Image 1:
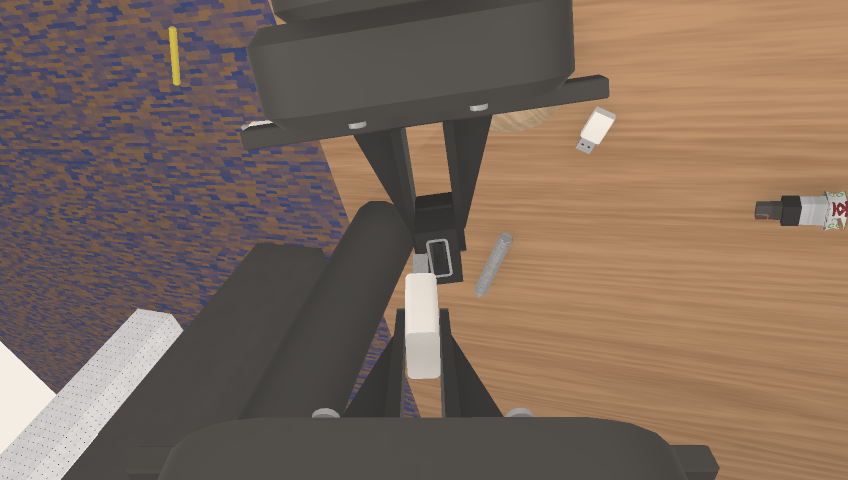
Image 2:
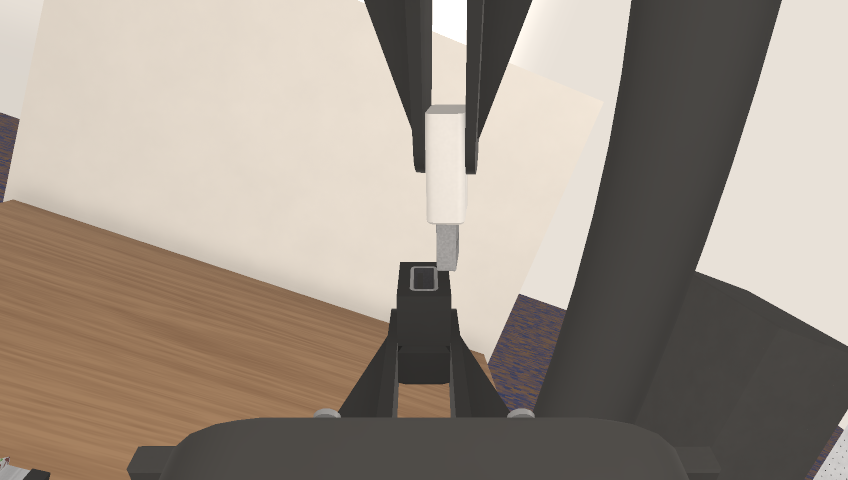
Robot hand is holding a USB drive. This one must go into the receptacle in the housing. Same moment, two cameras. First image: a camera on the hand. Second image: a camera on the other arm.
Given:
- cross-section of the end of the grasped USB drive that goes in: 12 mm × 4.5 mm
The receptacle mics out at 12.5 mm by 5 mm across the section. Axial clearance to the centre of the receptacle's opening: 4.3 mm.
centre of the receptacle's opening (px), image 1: [439, 258]
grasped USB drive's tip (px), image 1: [420, 269]
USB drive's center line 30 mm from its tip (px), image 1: [422, 338]
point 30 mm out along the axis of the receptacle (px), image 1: [442, 324]
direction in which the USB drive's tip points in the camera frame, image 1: [-0.02, -0.55, 0.84]
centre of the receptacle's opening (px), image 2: [424, 278]
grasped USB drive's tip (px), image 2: [448, 261]
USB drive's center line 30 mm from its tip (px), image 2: [447, 137]
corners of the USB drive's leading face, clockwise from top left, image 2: [441, 252], [459, 252], [456, 271], [436, 271]
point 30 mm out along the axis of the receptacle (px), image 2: [424, 156]
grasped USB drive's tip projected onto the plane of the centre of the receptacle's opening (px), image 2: [448, 277]
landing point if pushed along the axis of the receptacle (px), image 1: [420, 261]
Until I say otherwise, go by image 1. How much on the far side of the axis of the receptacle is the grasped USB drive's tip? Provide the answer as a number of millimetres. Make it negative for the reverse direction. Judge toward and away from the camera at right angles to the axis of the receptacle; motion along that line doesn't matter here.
1.0
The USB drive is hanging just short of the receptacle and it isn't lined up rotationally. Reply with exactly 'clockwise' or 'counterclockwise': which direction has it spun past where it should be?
clockwise
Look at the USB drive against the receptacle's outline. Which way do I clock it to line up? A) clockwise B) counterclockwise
B
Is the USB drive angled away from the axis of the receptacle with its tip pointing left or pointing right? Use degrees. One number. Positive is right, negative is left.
-1
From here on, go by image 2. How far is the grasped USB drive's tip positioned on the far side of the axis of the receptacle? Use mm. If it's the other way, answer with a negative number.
0.4
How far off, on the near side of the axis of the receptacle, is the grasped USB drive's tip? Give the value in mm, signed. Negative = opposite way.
-0.4
